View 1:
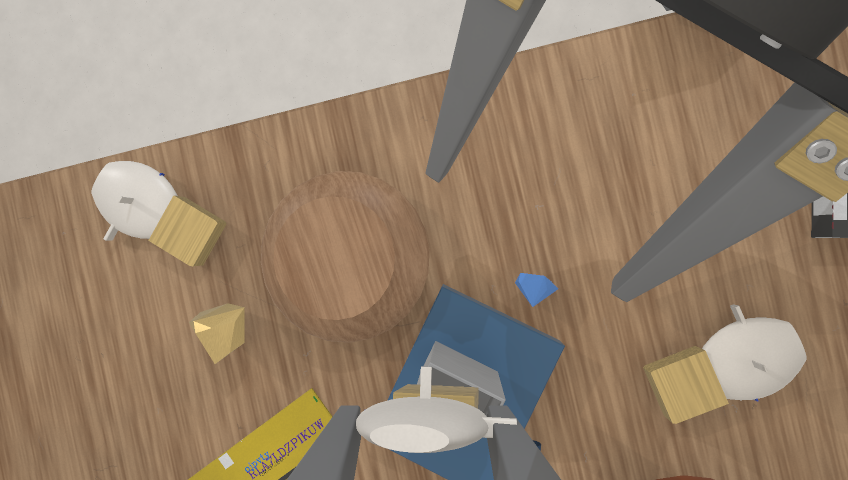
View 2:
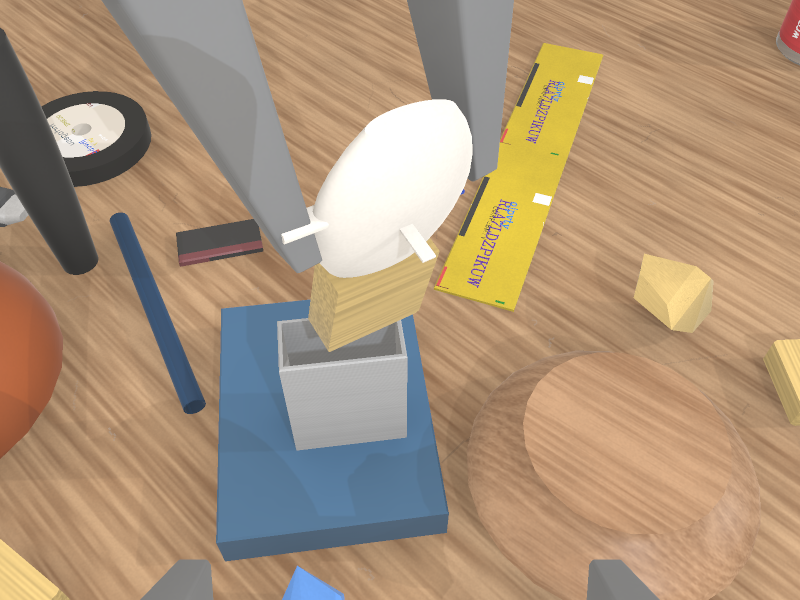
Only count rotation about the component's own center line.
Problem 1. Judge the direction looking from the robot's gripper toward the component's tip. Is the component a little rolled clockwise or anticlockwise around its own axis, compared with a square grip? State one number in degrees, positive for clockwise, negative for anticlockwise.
2
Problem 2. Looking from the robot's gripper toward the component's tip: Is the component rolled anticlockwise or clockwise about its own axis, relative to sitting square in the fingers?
clockwise
